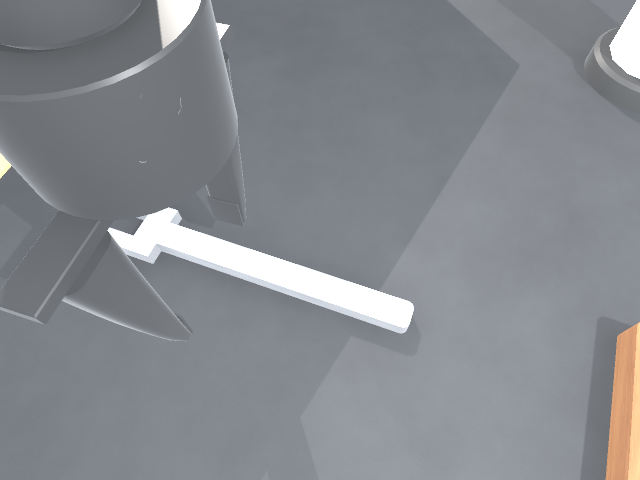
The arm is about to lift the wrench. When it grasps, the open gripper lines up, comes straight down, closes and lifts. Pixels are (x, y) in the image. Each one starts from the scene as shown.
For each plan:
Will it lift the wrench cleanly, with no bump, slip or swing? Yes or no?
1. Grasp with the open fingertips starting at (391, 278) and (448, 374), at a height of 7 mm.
No
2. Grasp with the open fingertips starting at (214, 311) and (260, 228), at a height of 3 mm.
Yes
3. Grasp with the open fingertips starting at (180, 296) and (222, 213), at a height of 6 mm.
Yes
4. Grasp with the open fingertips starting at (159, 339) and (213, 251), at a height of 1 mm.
No
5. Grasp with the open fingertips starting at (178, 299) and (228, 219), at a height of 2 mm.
Yes
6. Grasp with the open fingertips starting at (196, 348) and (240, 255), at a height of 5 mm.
No
